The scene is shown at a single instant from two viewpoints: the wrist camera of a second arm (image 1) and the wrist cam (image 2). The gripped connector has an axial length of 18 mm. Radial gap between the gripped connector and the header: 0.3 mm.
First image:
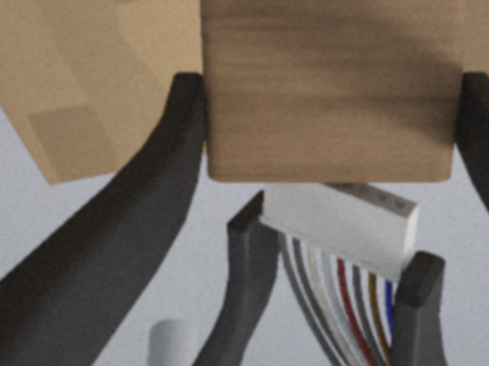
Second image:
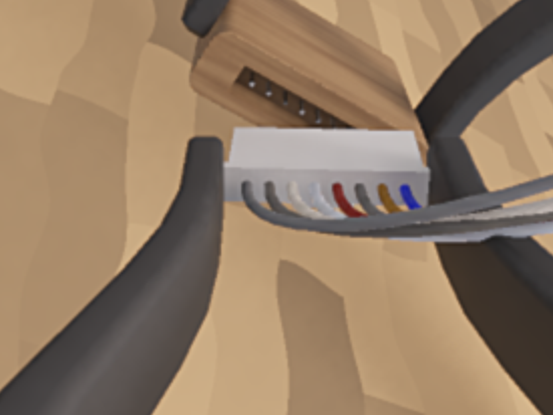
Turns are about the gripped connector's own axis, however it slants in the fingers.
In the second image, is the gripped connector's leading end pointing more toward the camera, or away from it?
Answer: away
